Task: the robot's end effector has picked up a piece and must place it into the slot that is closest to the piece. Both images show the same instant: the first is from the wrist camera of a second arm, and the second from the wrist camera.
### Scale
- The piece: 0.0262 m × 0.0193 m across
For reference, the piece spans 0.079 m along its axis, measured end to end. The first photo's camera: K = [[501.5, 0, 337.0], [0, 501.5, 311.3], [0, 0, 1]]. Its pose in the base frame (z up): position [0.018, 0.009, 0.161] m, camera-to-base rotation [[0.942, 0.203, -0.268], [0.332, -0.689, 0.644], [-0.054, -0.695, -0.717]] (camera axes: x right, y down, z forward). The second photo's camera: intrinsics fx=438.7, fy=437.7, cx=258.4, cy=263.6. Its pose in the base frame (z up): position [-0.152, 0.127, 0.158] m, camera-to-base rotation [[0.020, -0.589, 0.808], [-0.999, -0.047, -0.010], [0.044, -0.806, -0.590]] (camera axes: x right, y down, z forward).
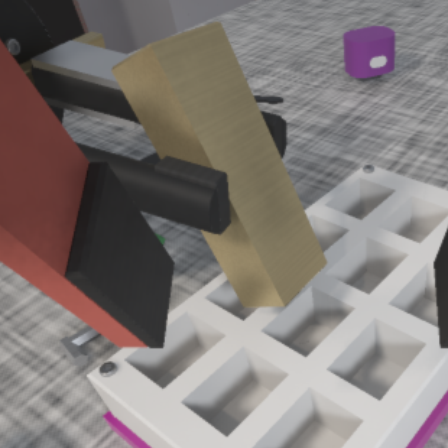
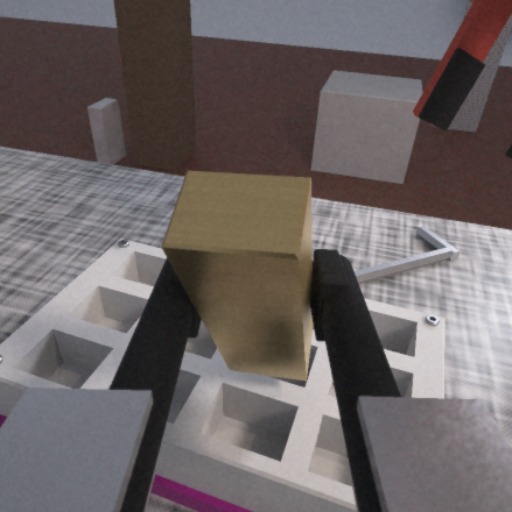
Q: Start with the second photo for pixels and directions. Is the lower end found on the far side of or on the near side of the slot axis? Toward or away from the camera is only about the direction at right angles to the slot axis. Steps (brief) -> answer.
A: The second photo: lower end at (272, 348), slot at (276, 355)
The first photo: lower end at (287, 286), slot at (308, 319)
Let g be the gap along the axis, d the offset away from the second photo's camera, and s the offset to the right in the second photo
s ≈ -1.6 mm
In the second photo it looks 2.2 mm out along the axis: 0.67 g + 0.74 d + 0.01 s = 2.2
In the first photo it looks 12.3 mm out along the axis: 0.69 g - 0.38 d - 0.61 s = 12.3
Solving: g = 12.1 mm, d = -7.9 mm
Answer: Near side
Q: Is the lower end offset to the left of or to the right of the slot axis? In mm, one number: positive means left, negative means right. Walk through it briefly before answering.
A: Lower end at (272, 348), slot at (276, 355)
Gap along the axis ≈ 12.0 mm
Pushed straight in, it lands at (270, 371)
Its miss has a component of 4.4 px left
Scale that way ≈ 2.7 px/mm
Offset = 4.4 / 2.7 = 1.6 mm
Answer: 1.6
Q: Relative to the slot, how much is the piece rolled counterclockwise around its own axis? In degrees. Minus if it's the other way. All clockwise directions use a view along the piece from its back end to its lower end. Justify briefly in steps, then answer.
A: Across its lower end, its midline runs from (237, 344) to (307, 353)
Matched to the slot, that would run from (239, 339) to (306, 358)
So it's rolled about 8° counterclockwise
Answer: 8
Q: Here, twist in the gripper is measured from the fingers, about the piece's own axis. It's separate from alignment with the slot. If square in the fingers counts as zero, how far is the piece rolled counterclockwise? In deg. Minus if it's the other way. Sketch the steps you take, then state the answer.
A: Across its lower end, its midline runs from (237, 344) to (307, 353)
Square in the fingers, that would run from (237, 349) to (308, 348)
So it's rolled about 9° clockwise
Answer: -9
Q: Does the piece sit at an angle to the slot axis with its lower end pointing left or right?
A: Right
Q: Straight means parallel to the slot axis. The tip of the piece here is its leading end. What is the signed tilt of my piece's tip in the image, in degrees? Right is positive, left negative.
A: 6°
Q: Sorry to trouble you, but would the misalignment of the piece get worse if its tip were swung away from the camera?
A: Yes
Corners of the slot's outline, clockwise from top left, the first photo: (260, 330), (310, 285), (355, 308), (306, 357)
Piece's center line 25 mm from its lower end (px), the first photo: (254, 221)
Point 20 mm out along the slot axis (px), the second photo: (280, 317)
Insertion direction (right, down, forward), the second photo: [-0.04, 0.81, 0.59]
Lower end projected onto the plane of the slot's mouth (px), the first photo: (291, 310)
